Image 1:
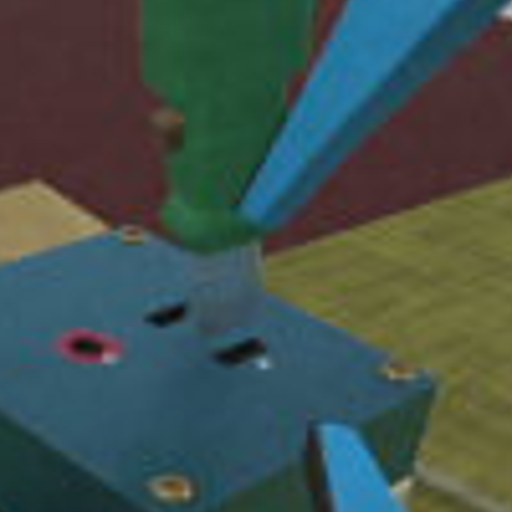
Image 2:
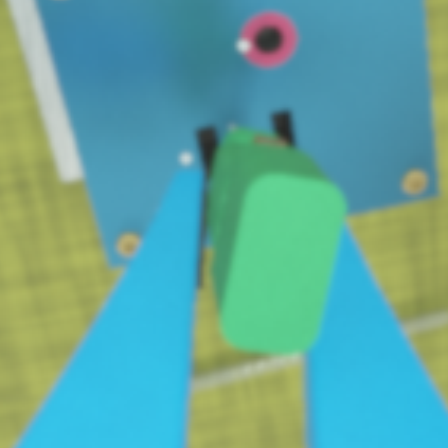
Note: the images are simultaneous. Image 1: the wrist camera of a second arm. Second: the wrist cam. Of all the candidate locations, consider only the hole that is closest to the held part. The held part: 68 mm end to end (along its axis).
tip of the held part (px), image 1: (222,323)
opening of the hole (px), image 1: (240,352)
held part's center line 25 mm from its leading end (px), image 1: (223,199)
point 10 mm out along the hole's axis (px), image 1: (251,300)
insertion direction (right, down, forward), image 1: [-0.12, 0.86, 0.50]
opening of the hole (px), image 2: (210,152)
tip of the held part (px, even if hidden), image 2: (234,154)
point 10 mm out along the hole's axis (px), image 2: (215,175)
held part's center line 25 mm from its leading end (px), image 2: (247,184)
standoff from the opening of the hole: 3.4 mm
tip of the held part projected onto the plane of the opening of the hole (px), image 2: (232,147)
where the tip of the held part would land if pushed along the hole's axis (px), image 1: (219,340)
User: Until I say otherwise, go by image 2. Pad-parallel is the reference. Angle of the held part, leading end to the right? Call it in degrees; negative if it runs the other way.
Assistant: -5
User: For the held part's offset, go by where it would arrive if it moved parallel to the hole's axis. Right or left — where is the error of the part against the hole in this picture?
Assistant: Right
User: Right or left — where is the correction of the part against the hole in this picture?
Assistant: Left
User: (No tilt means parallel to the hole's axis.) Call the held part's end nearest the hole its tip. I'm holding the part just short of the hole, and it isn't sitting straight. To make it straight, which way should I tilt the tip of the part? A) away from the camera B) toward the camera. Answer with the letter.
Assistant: B
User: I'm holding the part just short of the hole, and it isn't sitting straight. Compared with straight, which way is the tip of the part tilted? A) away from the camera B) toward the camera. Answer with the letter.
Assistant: A
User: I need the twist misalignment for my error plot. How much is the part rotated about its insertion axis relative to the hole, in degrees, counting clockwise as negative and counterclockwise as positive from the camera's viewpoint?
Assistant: -22°
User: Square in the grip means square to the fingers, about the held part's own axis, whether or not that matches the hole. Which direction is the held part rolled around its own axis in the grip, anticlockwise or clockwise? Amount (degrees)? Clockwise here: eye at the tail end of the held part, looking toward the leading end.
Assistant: 9° clockwise
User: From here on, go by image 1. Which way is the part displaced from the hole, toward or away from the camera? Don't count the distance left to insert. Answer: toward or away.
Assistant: away
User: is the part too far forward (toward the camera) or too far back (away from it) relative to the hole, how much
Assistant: too far back, 2.5 mm
